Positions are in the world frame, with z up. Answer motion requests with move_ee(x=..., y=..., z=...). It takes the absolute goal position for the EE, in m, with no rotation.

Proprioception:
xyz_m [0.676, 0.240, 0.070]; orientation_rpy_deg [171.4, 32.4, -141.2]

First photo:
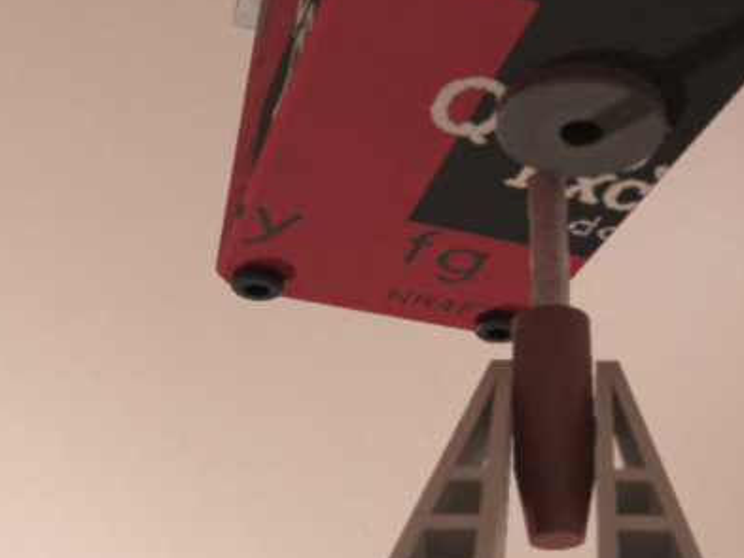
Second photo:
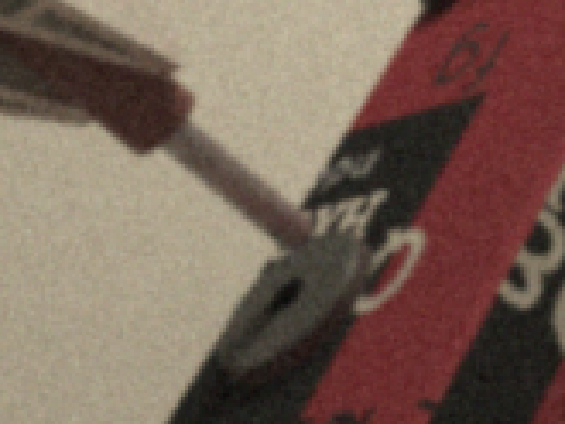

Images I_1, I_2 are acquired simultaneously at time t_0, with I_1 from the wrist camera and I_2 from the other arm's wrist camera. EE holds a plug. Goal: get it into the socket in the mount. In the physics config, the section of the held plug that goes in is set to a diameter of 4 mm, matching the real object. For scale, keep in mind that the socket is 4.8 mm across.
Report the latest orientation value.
[171.4, 32.4, -141.2]
